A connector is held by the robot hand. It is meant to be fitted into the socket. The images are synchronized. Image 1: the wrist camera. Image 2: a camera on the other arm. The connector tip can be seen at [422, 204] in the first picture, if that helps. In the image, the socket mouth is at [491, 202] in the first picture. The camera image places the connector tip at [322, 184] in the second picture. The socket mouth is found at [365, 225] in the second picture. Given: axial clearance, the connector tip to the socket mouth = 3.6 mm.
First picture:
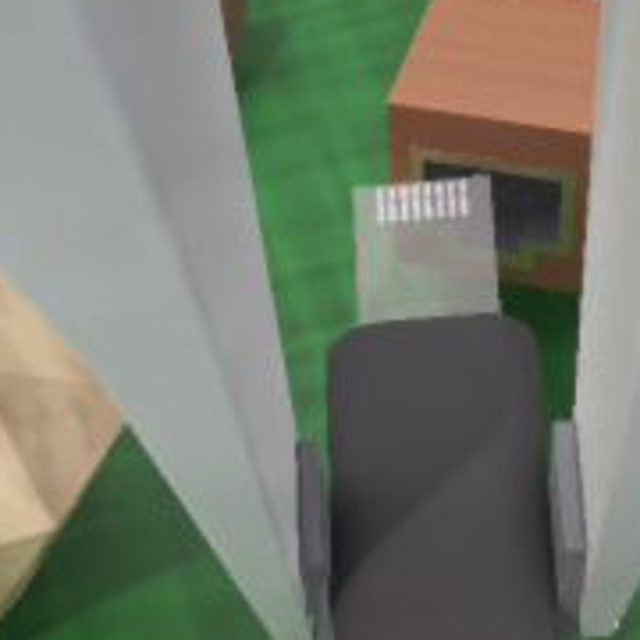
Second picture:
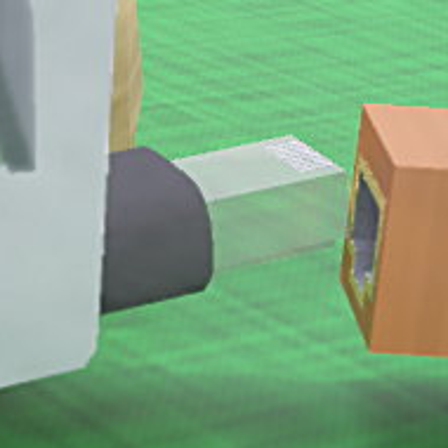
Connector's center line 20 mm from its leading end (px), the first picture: [433, 406]
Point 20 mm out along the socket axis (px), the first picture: [427, 371]
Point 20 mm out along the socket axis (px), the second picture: [152, 211]
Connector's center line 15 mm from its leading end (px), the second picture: [177, 216]
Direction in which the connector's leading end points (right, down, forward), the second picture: [0.93, -0.22, 0.29]
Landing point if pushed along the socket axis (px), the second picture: [359, 186]
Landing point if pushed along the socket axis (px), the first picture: [433, 175]
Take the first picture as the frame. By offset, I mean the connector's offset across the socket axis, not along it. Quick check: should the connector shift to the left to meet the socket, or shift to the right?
It should shift to the right.
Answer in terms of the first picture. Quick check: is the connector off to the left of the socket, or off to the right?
It's off to the left.
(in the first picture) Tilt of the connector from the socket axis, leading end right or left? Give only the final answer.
Left
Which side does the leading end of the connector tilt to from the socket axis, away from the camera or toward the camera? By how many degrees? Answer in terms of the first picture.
4 deg toward
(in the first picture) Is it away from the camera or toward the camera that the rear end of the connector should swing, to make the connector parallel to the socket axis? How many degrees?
4 deg toward
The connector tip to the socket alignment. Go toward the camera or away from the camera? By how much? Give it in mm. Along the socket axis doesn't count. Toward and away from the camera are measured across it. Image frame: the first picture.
0.4 mm away
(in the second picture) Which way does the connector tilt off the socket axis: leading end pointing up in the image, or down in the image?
Up
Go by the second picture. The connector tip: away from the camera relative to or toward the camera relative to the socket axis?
Away
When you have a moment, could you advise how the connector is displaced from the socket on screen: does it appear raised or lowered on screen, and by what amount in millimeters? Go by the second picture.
Raised, 3.6 mm
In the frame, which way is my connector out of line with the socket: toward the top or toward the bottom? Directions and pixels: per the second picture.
top
